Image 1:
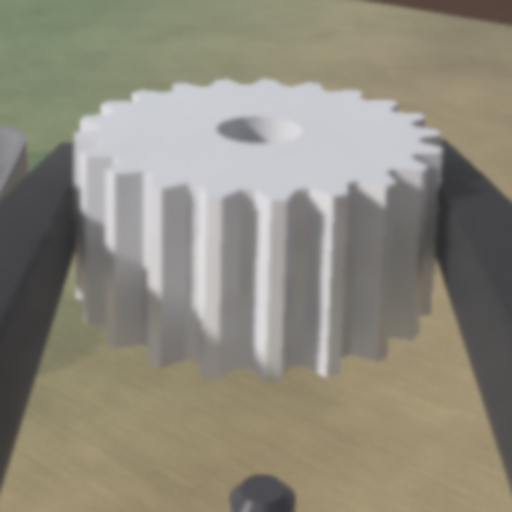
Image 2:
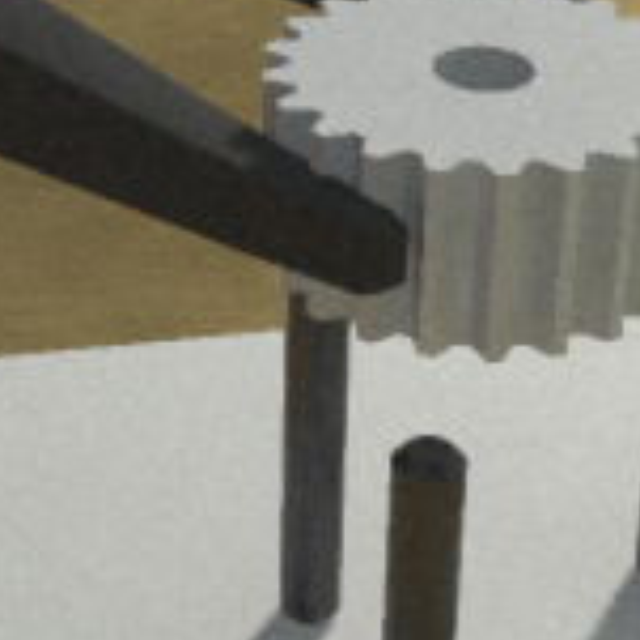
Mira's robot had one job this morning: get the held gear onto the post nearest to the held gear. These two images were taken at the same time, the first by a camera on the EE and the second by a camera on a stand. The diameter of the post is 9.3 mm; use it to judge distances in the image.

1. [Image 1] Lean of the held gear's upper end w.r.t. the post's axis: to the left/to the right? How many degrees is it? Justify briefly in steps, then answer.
Bottom at [255, 284]
20 mm back along its center line: [258, 143]
If it were straight, that would be at [255, 144]
The difference has a component of 3.6 px to the right
At about 7.62 px/mm, that's 3.6 / 7.62 = 0.5 mm
Its upper end leans asin(0.5 / 20) = 1° that way, so its bottom points to the left
Answer: 1° right
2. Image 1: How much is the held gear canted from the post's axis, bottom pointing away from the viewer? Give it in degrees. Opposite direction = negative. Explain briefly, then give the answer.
Bottom at [255, 284]
20 mm back along its center line: [258, 143]
If it were straight, that would be at [255, 144]
The difference has a component of 1.4 px away from the viewer
At about 2.74 px/mm, that's 1.4 / 2.74 = 0.5 mm
Its upper end leans asin(0.5 / 20) = 1° that way, so its bottom points toward the viewer
Answer: -1
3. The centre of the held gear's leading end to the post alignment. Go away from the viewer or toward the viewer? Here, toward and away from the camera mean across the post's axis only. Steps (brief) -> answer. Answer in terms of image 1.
Image 1: bottom at [255, 284], post at [262, 488]
Image 2: bottom at [472, 246], post at [429, 448]
Let g be the gap along the axis, d the offset away from image 1's camera, and s the offset to the right in image 1
s ≈ -1.1 mm
In image 1 it looks 24.9 mm out along the axis: 0.79 g + 0.61 d = 24.9
In image 2 it looks 22.8 mm out along the axis: 0.84 g - 0.39 d - 0.37 s = 22.8
Solving: g = 28.5 mm, d = 3.9 mm
Answer: Toward
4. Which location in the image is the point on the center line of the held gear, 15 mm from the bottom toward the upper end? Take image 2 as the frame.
[480, 126]
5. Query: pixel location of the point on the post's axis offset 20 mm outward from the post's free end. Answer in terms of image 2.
[437, 300]
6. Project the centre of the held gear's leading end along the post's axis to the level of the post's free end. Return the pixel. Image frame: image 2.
[459, 460]
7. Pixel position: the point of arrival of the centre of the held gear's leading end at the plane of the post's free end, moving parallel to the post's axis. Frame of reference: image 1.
[255, 469]
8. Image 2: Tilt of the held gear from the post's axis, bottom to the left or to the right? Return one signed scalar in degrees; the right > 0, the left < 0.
0
